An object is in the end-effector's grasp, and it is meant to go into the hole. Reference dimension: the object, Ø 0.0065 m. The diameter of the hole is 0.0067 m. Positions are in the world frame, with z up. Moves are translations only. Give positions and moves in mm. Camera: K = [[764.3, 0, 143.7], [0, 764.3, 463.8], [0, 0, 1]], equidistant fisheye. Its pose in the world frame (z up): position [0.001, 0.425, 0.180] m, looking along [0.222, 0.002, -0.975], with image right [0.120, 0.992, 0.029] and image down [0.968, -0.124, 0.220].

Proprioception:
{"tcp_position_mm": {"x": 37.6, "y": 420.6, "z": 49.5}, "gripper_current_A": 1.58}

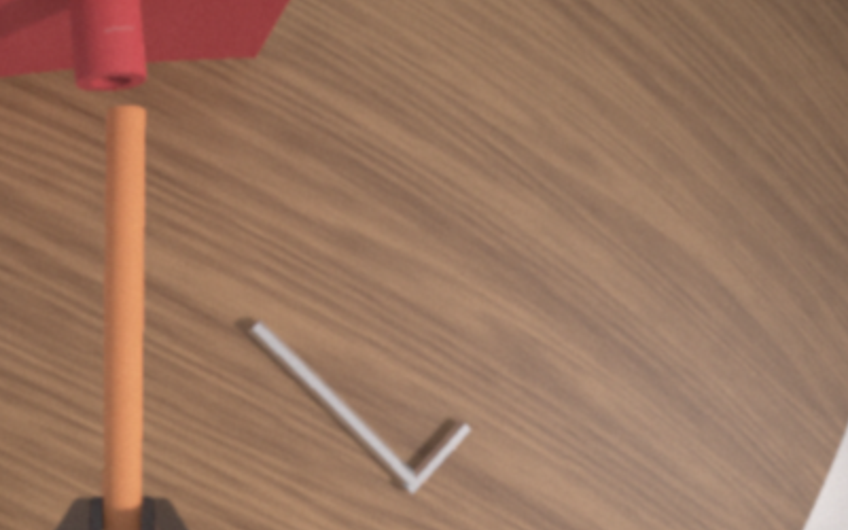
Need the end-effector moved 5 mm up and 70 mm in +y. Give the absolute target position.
{"x": 37.6, "y": 490.6, "z": 54.5}
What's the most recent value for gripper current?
1.58 A
